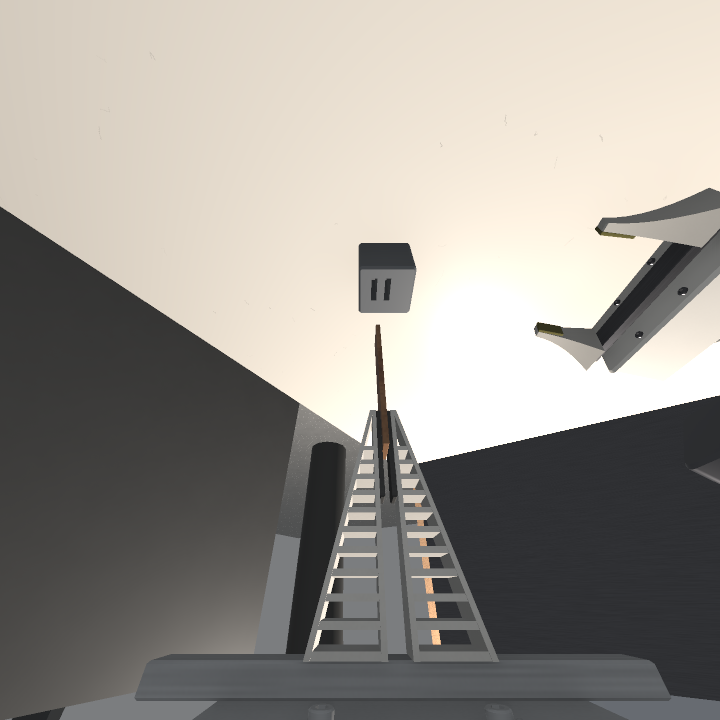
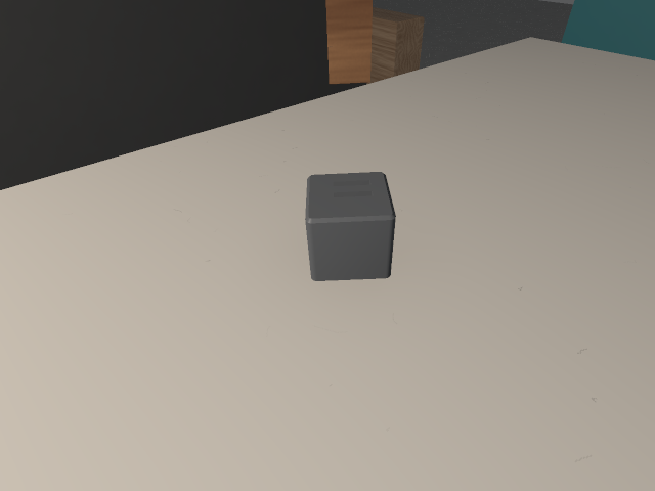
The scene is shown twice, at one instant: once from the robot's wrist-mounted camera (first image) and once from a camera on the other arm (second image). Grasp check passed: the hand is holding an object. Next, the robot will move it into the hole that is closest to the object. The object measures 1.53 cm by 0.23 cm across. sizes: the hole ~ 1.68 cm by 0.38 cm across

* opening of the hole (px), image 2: [351, 183]
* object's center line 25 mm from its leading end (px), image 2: [349, 4]
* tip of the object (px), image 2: [349, 82]
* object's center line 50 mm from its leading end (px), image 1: [382, 413]
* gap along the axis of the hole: 44 mm
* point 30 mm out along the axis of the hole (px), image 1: [375, 318]
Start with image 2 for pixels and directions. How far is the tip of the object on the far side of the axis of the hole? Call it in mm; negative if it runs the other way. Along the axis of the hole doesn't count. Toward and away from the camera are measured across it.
0
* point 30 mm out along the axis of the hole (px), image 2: [351, 118]
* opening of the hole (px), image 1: [374, 289]
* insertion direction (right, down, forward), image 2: [0.04, 0.76, 0.65]
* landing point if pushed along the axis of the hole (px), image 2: [350, 183]
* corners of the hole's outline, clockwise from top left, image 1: [371, 278], [377, 278], [376, 300], [370, 300]
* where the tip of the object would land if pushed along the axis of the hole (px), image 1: [374, 290]
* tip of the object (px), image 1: [377, 334]
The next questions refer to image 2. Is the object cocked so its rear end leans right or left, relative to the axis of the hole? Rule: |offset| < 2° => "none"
none
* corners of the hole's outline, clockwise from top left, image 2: [332, 181], [370, 180], [371, 184], [333, 186]
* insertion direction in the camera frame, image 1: [0.00, -0.74, 0.67]
